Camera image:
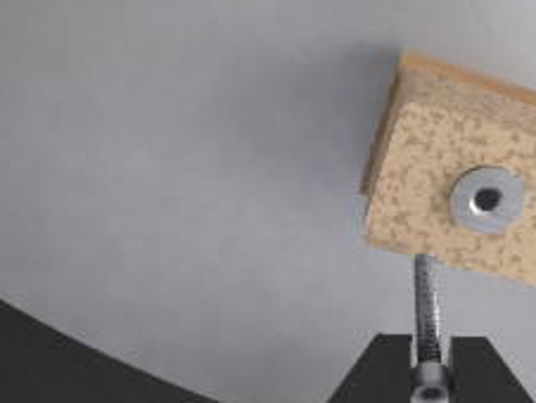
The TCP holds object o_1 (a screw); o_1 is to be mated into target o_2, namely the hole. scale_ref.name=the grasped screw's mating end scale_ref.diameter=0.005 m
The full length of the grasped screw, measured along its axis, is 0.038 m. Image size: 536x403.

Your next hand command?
Swing the screw's back end 6.5° towards the camera, pivoting on its tip. Move the screw 16.4 mm right and 12.3 mm towards the camera. Then push it straight in.
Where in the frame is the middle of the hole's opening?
(487, 201)
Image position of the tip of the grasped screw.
(423, 259)
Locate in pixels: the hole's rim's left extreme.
(473, 203)
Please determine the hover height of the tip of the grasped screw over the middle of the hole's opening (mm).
1.6 mm
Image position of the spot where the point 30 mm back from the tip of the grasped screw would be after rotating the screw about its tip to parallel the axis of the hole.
(427, 348)
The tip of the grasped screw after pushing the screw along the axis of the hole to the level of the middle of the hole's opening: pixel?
(423, 255)
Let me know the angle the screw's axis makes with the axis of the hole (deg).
6.5°
